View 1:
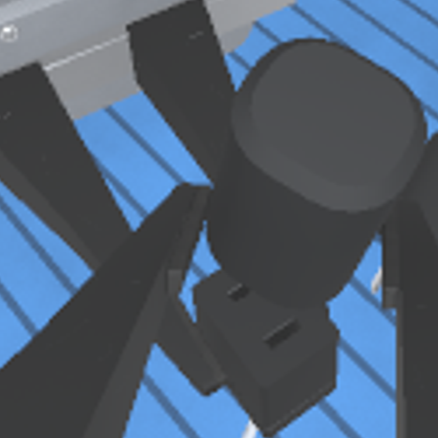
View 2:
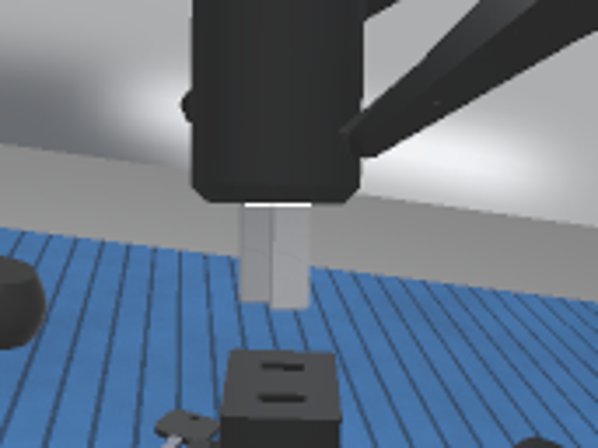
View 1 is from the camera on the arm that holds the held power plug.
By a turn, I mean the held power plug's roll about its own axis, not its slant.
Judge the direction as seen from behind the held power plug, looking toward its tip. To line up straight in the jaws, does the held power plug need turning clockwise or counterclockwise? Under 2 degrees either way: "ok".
counterclockwise

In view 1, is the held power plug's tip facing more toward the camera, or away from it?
away

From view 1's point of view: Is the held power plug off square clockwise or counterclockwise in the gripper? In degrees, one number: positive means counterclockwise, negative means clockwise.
-24

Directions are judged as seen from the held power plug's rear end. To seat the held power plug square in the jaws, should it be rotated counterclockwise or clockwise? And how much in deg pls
counterclockwise, 24 degrees
